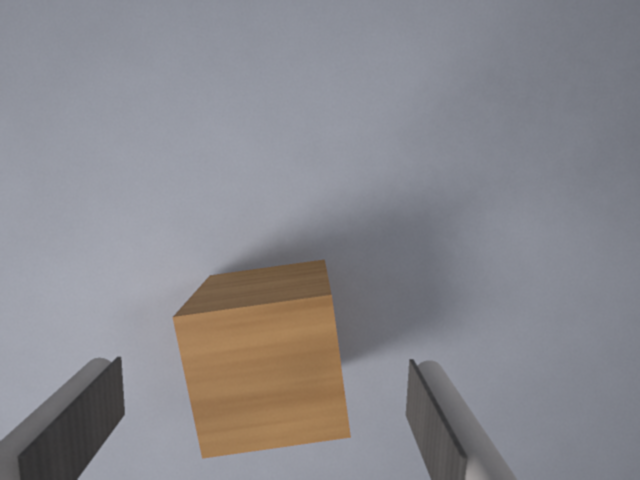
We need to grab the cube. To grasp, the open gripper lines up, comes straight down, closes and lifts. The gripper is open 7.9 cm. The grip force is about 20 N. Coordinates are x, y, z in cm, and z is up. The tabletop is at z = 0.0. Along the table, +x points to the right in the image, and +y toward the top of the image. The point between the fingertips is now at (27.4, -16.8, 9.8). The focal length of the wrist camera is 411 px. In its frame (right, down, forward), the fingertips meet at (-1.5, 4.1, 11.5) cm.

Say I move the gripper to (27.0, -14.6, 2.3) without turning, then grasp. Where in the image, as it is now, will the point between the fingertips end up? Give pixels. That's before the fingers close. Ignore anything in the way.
(271, 254)

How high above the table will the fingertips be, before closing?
2.3 cm

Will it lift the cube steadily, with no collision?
No
